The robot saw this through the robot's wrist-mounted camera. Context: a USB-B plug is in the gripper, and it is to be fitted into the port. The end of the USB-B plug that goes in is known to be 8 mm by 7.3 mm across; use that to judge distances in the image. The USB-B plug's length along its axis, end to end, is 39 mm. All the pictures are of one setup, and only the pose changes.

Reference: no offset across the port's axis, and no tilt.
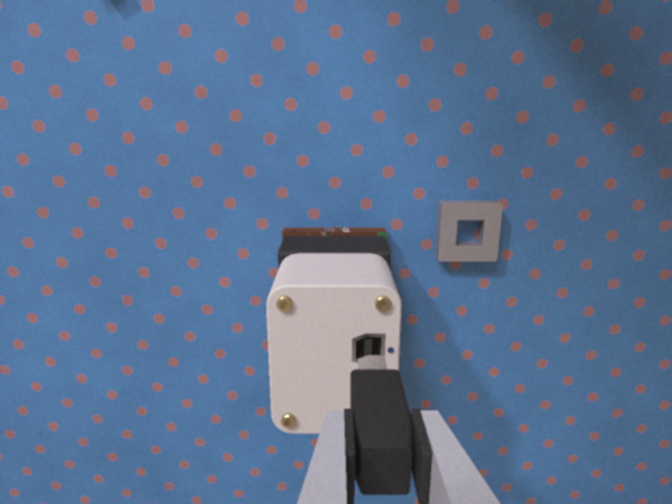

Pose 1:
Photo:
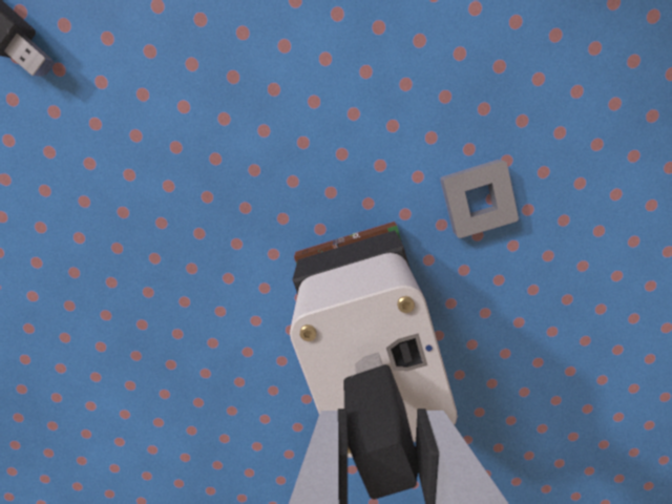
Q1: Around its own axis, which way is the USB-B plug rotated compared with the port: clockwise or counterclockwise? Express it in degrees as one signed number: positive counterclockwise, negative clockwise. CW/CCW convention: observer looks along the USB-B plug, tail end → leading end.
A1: 3
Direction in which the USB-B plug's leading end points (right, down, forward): [0.00, -0.28, 0.96]

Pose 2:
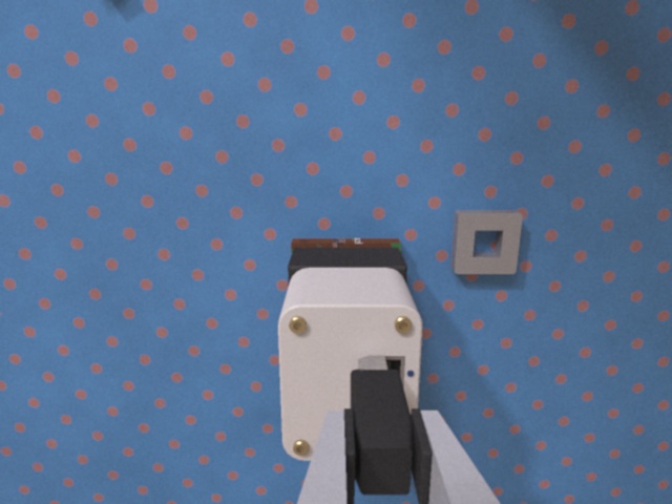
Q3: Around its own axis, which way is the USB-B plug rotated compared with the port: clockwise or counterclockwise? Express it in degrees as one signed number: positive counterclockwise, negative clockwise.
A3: 0
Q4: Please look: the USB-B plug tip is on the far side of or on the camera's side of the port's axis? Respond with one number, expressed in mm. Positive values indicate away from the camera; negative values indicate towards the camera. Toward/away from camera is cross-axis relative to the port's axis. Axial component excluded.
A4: -2.9
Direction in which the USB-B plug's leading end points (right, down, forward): [0.00, -0.27, 0.96]

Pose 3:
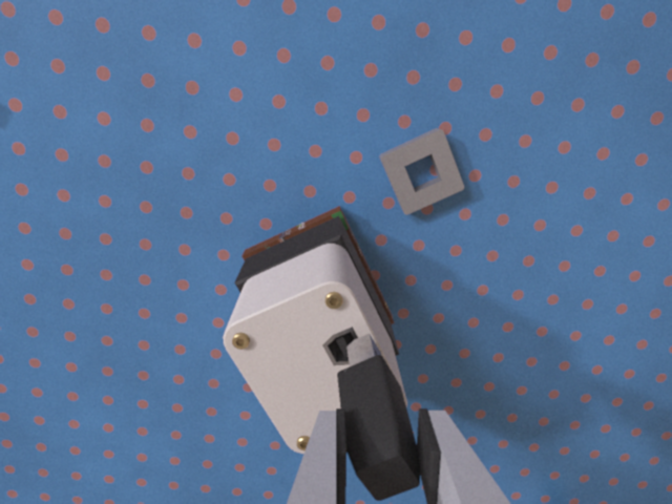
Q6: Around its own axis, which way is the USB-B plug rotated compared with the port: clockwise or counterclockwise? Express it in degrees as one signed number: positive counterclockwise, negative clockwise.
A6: 2
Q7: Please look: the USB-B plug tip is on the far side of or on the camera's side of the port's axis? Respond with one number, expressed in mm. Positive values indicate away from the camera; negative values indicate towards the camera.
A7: -1.7
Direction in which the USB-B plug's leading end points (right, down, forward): [-0.07, -0.48, 0.88]

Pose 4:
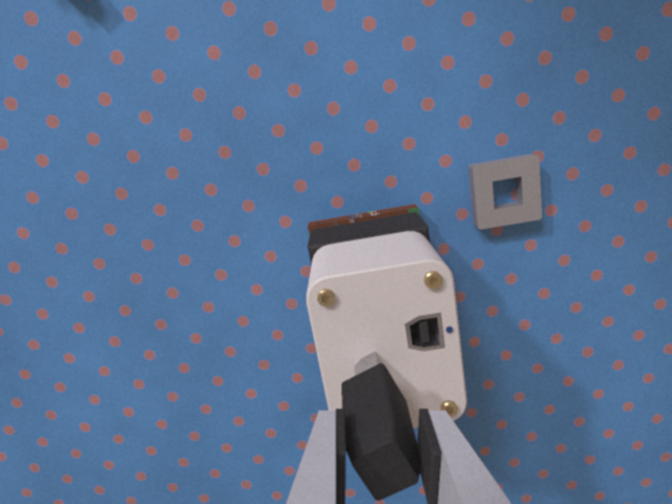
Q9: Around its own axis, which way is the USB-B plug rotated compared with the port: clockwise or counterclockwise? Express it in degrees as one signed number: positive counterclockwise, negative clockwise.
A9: 20
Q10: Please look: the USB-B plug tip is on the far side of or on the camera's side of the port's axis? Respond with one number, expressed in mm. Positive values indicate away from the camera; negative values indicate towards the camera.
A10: 6.2
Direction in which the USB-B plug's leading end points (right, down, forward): [0.00, -0.27, 0.96]

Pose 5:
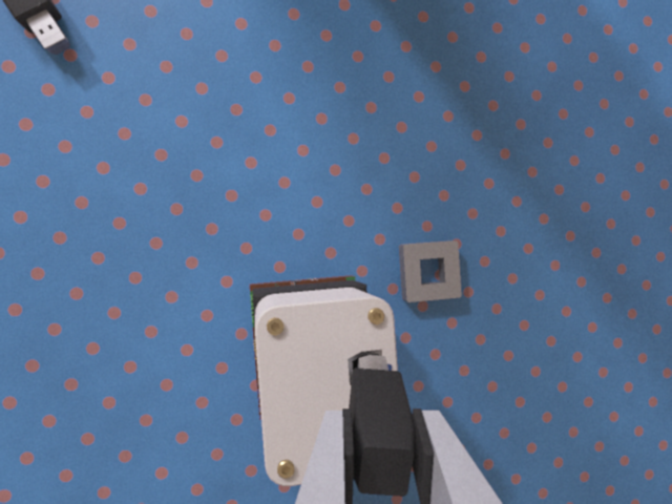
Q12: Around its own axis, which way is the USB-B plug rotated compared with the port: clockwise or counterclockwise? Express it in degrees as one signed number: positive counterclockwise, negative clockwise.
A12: -8
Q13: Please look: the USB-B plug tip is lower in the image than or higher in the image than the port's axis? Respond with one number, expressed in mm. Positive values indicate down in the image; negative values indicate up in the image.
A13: -1.3
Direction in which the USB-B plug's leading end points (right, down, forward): [0.00, -0.28, 0.96]

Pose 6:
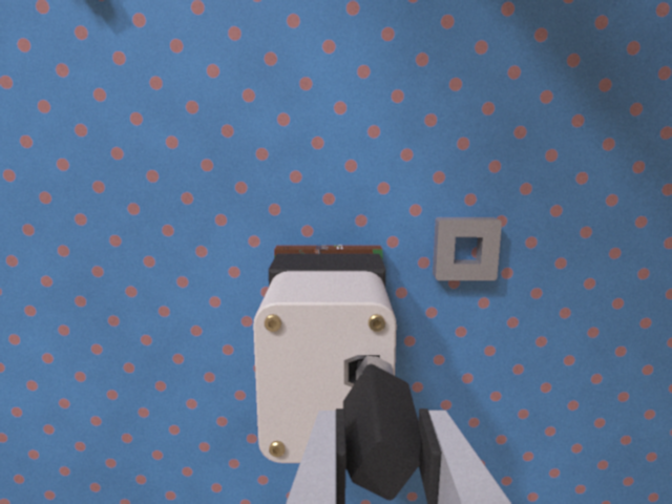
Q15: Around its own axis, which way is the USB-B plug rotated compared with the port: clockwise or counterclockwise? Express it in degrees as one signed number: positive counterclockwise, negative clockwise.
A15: -30
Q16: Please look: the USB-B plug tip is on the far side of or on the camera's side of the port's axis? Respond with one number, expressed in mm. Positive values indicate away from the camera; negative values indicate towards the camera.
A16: -1.4
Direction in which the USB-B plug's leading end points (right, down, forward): [0.01, -0.26, 0.96]

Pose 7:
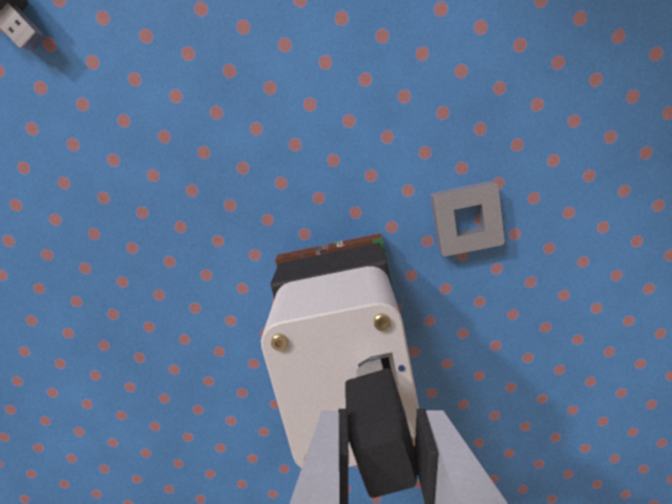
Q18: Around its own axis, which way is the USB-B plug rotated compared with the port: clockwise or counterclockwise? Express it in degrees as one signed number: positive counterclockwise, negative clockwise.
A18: 6
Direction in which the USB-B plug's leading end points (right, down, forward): [0.01, -0.21, 0.98]
